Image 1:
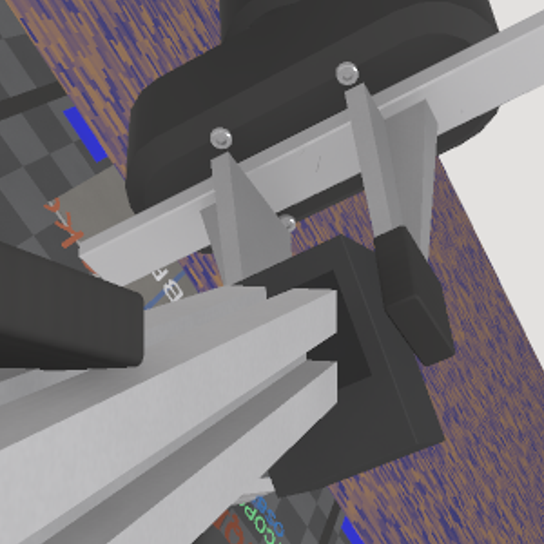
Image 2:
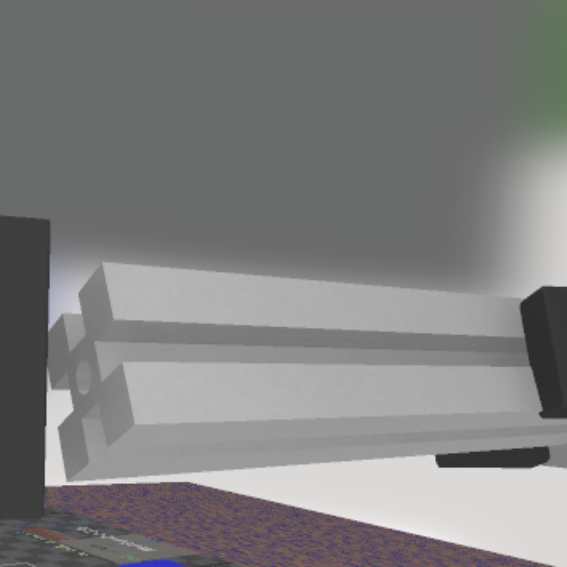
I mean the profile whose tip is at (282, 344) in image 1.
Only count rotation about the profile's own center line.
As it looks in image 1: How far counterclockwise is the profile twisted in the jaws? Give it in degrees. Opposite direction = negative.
-4

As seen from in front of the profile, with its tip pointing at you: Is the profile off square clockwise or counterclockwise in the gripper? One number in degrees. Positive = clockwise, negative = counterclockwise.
-4

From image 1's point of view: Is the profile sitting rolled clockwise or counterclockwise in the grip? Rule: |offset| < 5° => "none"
none

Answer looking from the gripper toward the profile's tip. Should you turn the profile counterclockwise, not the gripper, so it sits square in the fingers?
yes
